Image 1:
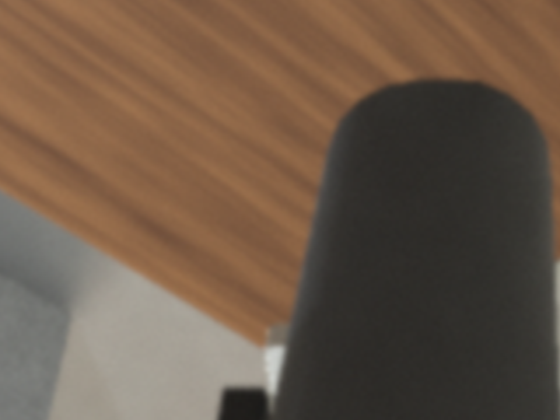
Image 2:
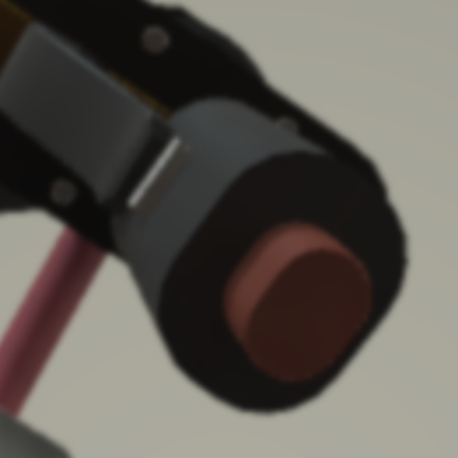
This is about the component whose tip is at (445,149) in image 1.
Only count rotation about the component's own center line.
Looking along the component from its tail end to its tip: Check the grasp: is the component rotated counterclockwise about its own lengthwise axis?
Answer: Yes
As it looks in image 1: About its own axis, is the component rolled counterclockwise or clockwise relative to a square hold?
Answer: Counterclockwise
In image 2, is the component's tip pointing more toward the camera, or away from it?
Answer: Toward
